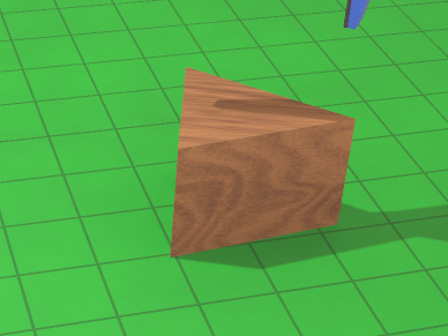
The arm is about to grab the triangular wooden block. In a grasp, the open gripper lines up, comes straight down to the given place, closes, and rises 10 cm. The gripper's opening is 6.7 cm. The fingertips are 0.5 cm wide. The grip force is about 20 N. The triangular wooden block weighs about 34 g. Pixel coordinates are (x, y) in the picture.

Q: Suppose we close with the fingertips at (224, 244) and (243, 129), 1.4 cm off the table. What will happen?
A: It's held firmly, and lifts cleanly.
